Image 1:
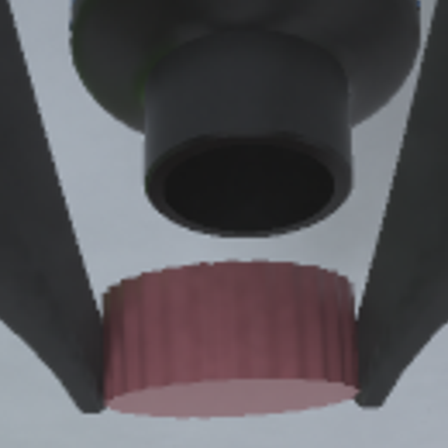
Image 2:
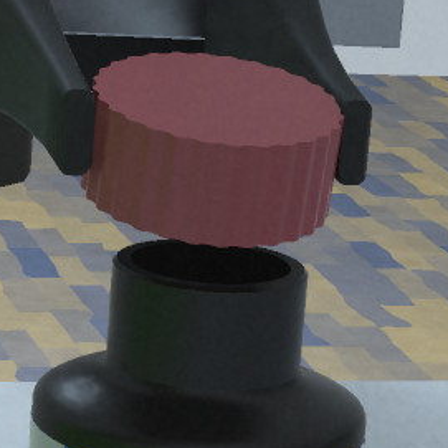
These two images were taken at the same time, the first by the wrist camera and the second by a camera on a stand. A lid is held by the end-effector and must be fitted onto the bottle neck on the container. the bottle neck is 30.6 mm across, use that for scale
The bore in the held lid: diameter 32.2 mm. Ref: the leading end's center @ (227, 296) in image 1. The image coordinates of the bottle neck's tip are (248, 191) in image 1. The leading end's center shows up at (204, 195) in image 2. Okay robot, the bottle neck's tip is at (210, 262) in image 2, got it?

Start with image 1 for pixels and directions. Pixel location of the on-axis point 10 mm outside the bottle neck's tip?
(250, 254)
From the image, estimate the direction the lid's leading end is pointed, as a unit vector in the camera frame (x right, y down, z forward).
[-0.05, -0.99, 0.10]
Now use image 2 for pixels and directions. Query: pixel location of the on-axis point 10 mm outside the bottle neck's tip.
(215, 200)
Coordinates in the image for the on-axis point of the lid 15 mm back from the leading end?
(217, 103)
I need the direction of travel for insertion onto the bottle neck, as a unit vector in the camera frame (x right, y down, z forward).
[-0.07, 0.96, 0.25]
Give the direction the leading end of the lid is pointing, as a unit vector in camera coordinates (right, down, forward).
[-0.13, 0.90, 0.41]
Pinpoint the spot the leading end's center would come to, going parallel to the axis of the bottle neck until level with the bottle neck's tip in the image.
(198, 276)
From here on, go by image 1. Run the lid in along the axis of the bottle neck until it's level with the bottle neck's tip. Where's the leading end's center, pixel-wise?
(226, 219)
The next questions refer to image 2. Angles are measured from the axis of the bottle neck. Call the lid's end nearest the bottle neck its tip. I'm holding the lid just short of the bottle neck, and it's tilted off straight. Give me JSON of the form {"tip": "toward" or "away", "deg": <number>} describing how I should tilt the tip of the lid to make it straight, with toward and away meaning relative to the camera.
{"tip": "toward", "deg": 9}
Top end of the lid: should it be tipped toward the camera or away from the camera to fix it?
away
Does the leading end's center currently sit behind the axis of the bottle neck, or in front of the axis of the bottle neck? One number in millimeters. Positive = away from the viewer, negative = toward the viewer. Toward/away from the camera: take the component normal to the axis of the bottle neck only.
-9
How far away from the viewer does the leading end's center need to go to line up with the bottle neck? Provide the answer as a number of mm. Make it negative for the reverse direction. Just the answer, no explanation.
9
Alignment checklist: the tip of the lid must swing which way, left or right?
right
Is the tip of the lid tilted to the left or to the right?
The tip is tilted to the left.
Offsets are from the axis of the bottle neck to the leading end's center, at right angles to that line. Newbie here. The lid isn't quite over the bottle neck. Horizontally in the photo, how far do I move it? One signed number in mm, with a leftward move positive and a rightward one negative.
-2 mm
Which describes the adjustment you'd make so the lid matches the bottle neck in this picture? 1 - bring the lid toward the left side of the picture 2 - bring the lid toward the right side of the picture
2
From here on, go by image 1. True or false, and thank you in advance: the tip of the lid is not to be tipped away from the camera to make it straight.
False
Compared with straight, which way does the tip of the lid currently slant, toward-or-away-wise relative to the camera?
Toward the camera
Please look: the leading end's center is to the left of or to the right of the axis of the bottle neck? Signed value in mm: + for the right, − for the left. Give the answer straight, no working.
-4
